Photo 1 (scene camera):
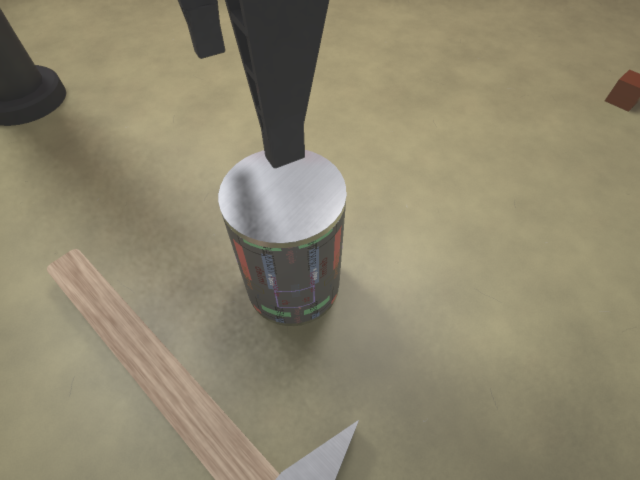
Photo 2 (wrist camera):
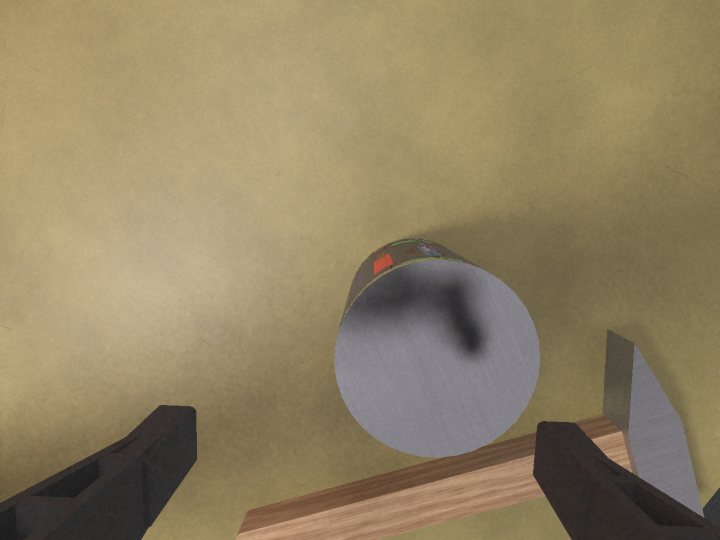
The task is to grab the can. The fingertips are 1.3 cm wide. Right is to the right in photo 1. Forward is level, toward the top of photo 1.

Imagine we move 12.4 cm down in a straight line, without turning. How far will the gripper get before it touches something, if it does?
About 4.9 cm
